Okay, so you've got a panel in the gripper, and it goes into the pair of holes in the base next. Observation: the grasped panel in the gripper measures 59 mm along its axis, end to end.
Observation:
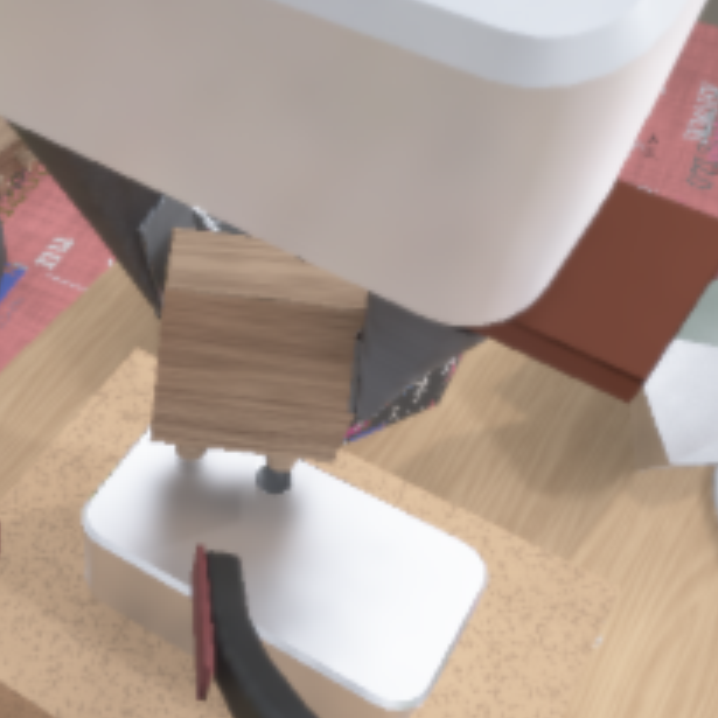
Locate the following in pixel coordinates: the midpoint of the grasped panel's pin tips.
(235, 454)

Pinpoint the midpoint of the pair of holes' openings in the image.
(234, 458)

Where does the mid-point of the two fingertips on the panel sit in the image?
(273, 337)

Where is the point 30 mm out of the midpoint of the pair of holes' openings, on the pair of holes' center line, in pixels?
(250, 374)

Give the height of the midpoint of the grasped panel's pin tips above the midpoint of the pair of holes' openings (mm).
1.7

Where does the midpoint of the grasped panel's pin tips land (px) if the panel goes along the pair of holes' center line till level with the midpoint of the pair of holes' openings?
(234, 458)

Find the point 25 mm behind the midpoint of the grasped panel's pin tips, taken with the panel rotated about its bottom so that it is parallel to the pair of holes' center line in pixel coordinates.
(248, 385)

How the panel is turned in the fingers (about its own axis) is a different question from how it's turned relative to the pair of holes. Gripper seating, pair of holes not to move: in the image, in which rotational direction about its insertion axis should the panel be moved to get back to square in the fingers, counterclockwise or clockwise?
Clockwise

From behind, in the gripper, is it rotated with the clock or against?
against

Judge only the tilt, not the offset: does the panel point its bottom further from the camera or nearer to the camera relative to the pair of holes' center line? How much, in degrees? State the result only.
1 degree further

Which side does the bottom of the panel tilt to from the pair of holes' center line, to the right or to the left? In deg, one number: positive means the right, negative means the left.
-2

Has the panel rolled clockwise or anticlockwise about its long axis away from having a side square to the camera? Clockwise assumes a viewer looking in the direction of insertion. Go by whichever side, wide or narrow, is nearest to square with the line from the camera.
Anticlockwise

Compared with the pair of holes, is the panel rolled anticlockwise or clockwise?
Anticlockwise

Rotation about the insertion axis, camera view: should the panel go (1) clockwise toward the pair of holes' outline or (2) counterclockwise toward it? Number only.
1

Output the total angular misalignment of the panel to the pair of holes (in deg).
3
